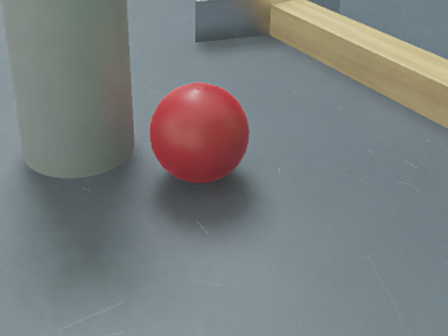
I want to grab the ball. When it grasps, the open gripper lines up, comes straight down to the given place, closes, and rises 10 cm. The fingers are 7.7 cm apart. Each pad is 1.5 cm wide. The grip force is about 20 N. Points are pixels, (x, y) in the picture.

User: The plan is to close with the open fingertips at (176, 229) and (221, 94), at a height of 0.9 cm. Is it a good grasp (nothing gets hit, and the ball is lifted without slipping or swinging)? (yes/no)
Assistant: yes
